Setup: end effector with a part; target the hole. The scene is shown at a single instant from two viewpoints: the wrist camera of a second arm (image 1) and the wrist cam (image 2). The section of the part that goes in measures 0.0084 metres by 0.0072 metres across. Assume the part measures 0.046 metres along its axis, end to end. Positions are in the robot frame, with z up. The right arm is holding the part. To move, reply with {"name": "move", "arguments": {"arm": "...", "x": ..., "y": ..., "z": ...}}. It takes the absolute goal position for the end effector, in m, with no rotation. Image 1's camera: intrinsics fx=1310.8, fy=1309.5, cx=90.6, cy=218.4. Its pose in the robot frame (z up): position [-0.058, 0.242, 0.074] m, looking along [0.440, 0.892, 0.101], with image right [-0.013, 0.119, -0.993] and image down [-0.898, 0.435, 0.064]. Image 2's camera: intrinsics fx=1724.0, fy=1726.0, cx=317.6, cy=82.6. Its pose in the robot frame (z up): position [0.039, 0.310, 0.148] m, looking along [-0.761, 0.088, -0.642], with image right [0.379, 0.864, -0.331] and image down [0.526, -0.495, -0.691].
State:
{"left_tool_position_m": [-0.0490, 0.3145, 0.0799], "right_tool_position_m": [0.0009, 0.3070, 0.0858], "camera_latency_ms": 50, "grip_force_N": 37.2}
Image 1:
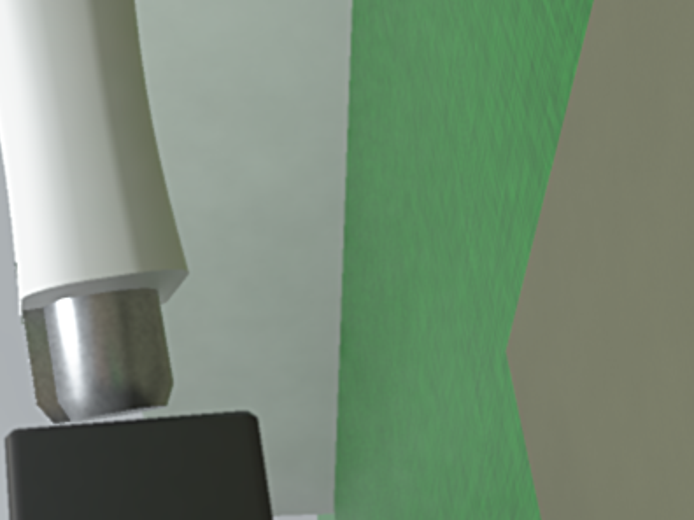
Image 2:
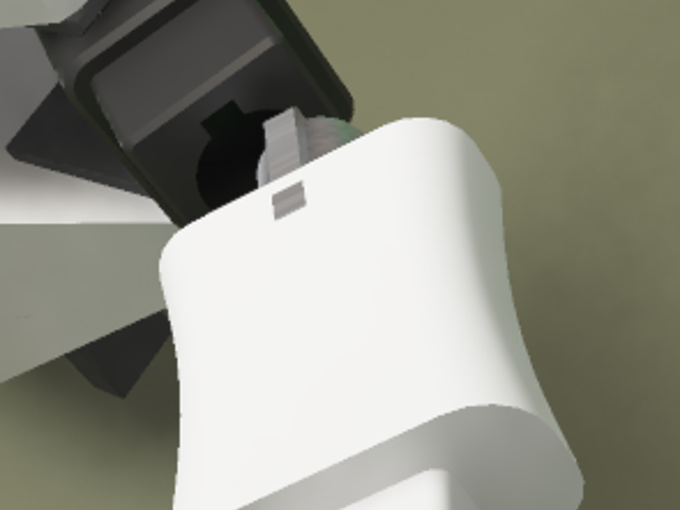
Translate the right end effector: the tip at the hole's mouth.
{"name": "move", "arguments": {"arm": "right", "x": -0.0021, "y": 0.3039, "z": 0.0850}}
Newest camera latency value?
50 ms
